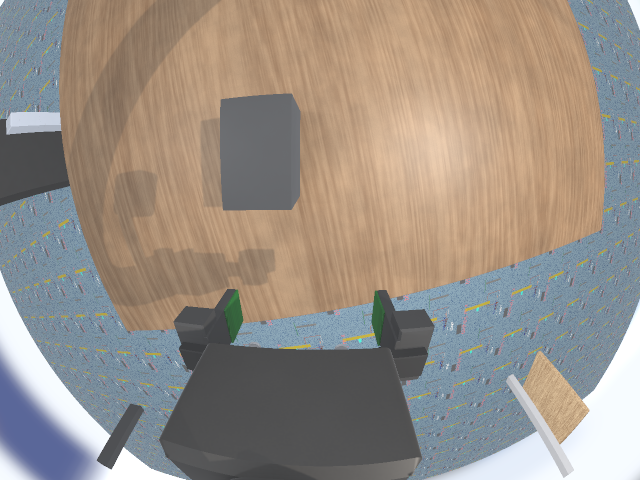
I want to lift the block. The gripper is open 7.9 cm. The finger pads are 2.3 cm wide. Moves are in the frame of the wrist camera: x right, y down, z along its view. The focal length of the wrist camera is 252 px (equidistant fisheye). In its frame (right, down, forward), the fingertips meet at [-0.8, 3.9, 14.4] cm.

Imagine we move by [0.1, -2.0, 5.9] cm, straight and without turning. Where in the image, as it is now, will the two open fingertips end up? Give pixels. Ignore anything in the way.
[262, 264] and [359, 264]

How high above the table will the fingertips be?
7.8 cm

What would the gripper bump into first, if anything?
Nothing
